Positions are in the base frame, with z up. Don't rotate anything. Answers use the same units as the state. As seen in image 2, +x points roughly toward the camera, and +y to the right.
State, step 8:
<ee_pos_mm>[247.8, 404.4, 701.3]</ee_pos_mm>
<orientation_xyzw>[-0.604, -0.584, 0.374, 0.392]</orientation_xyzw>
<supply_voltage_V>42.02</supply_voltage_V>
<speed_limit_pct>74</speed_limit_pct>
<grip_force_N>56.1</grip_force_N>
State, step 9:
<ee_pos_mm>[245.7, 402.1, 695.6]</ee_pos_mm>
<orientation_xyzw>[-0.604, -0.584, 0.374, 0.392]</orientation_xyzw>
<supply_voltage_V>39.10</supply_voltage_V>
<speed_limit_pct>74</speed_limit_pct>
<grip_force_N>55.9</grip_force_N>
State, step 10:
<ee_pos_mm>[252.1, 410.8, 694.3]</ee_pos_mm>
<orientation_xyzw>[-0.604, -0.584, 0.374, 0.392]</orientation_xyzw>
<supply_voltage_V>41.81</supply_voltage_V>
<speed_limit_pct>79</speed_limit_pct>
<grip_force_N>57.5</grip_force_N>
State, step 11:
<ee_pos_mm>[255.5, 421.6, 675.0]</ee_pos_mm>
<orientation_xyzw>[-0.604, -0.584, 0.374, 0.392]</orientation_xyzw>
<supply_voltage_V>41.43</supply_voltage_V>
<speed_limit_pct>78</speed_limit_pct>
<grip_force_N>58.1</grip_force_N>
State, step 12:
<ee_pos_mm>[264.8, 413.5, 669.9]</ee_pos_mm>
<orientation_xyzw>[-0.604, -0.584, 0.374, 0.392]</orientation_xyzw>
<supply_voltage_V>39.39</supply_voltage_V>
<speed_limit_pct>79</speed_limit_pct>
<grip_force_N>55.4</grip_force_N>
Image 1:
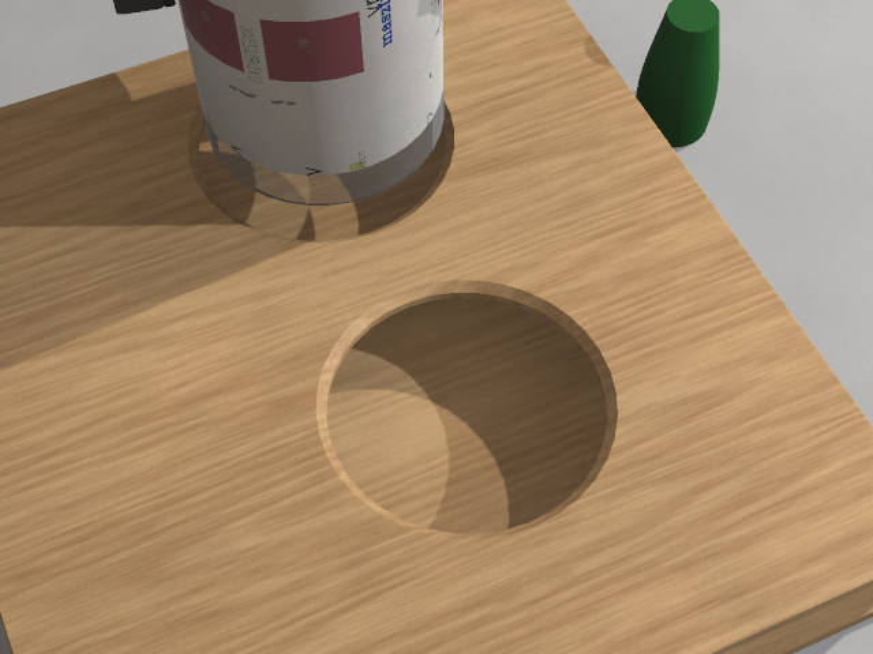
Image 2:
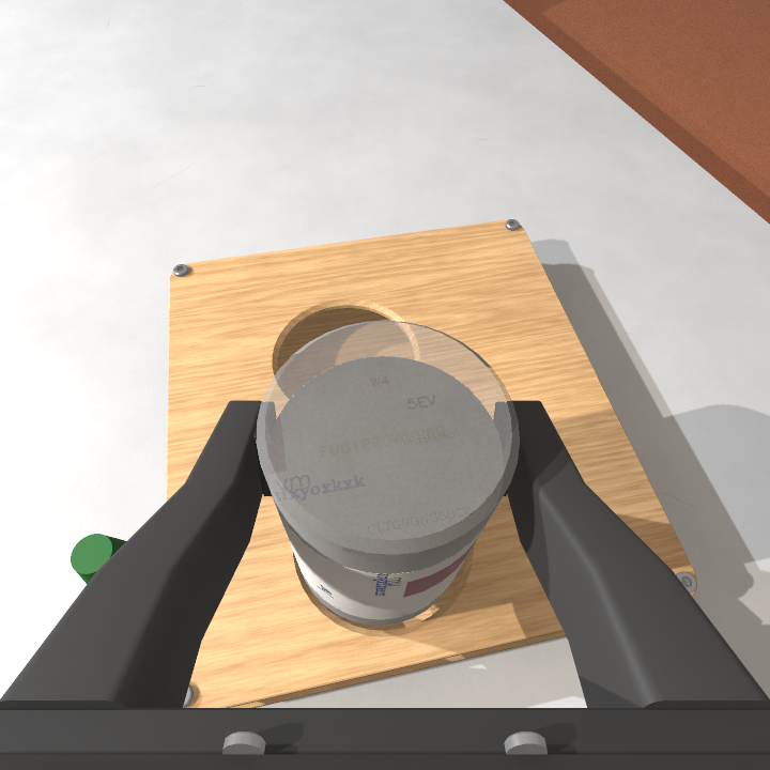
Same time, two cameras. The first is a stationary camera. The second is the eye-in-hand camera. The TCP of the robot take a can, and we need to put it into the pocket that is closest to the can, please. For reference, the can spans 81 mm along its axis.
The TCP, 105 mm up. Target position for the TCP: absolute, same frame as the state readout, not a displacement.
[264.8, 413.5, 774.9]
